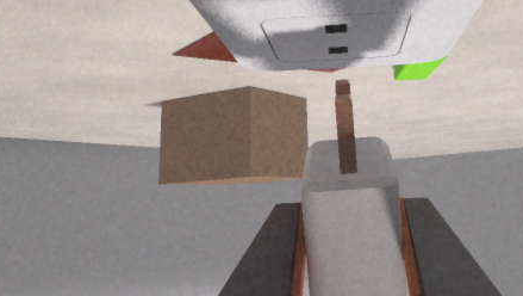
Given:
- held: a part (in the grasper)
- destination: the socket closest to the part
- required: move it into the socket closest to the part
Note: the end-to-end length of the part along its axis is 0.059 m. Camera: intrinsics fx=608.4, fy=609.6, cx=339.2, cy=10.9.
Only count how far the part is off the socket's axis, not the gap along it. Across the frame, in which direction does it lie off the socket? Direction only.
right
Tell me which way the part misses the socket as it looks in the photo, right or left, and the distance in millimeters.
Right, 0.8 millimeters
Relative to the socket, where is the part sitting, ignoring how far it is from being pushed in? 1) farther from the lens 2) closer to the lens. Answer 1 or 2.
2
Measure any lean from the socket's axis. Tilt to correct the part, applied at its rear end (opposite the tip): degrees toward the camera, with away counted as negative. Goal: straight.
21°
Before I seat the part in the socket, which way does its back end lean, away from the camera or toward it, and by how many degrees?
Away from the camera, by 21 degrees.
